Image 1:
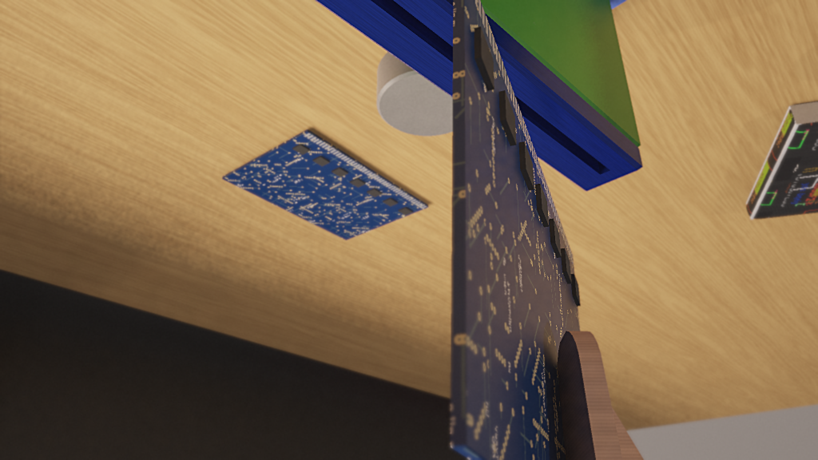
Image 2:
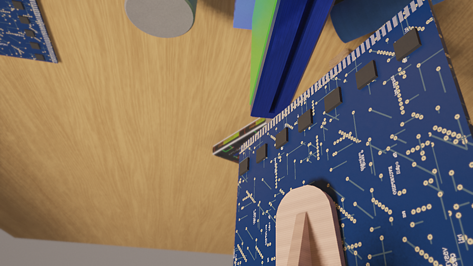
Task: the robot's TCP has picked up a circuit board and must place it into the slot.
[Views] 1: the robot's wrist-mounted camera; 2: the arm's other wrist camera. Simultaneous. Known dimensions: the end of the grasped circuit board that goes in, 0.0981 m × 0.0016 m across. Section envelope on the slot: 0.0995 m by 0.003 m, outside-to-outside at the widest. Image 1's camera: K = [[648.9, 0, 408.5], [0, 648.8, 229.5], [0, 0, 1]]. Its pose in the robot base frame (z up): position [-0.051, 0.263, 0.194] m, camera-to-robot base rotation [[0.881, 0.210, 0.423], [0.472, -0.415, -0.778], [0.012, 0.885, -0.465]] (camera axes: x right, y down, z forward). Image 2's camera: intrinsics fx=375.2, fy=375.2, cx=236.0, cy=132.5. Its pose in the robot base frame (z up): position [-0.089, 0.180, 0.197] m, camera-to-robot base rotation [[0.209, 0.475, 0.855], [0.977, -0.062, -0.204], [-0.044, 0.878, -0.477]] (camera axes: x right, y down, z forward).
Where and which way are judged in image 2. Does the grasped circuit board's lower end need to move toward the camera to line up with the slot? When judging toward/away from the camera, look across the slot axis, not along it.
Yes

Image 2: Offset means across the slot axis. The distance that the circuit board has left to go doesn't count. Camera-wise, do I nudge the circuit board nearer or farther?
nearer

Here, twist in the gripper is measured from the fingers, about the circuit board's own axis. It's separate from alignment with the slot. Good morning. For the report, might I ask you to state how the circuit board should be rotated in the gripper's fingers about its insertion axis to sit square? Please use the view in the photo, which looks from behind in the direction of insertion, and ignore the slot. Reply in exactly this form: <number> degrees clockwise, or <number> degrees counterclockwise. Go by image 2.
21 degrees clockwise

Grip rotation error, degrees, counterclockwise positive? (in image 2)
+21°

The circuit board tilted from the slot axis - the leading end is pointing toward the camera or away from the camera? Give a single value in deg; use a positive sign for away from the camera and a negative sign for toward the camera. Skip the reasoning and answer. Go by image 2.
+3

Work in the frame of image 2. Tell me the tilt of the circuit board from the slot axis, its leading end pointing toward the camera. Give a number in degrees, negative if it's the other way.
-3

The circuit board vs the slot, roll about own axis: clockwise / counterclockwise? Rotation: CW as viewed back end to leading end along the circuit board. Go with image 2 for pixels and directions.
Clockwise
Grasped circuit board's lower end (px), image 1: (530, 150)
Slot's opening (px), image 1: (490, 84)
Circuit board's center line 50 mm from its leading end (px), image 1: (547, 393)
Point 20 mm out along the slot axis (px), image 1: (497, 161)
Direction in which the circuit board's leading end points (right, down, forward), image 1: [0.04, -0.87, 0.49]
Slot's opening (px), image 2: (296, 42)
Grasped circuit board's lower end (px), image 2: (308, 90)
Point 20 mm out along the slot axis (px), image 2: (298, 87)
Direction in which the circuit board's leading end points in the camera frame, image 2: [0.05, -0.85, 0.53]
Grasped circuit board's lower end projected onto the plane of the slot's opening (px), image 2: (306, 53)
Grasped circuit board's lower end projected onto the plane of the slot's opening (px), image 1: (523, 84)
